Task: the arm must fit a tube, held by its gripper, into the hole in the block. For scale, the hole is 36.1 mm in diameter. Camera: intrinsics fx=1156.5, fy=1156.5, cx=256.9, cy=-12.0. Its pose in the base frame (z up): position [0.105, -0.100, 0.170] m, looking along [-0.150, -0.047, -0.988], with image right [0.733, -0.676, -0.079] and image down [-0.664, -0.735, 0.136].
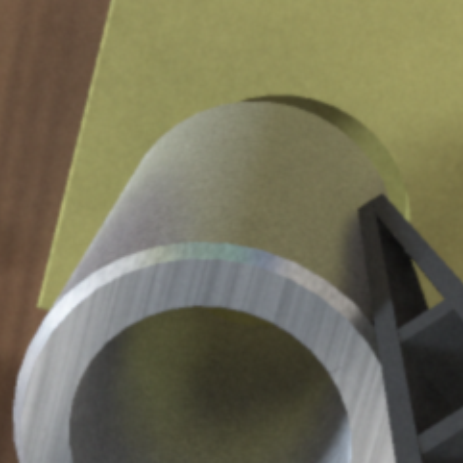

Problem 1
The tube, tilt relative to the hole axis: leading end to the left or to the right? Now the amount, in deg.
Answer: 0°
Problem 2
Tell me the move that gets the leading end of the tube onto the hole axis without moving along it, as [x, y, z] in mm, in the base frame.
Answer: [-0.5, -3.9, 0.0]
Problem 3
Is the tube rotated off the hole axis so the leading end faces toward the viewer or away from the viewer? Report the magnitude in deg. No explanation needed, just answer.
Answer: toward, 1°
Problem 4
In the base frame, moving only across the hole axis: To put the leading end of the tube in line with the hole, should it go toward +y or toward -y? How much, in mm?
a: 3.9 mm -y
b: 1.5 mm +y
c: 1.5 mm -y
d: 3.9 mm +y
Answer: a
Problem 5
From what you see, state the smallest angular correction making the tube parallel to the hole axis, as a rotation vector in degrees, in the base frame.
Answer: [-1, 1, 0]
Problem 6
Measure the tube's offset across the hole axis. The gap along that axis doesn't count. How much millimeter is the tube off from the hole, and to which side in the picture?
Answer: 2.9 mm to the left
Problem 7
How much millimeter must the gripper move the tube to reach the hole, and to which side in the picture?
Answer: 2.9 mm to the right
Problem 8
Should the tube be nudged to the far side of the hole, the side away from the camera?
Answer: Yes
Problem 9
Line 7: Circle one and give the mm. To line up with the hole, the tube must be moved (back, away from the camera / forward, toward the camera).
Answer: Back, away from the camera, 2.8 mm
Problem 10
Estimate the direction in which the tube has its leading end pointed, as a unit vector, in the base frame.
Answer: [0.02, 0.01, -1.00]
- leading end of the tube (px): (257, 235)
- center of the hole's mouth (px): (282, 219)
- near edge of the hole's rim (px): (306, 97)
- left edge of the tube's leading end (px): (123, 206)
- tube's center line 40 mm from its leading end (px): (220, 390)
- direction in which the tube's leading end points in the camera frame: [0.09, -0.16, 0.98]
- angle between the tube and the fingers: 9°
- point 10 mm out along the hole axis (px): (277, 244)
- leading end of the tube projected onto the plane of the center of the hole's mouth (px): (266, 196)
